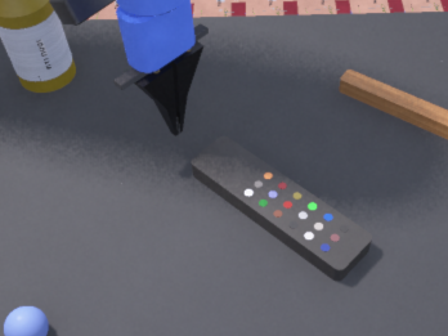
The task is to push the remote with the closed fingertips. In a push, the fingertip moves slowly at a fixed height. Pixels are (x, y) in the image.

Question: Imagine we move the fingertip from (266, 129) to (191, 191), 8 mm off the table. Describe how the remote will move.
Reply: It slides, and turns counterclockwise by about 35° (seen from above).
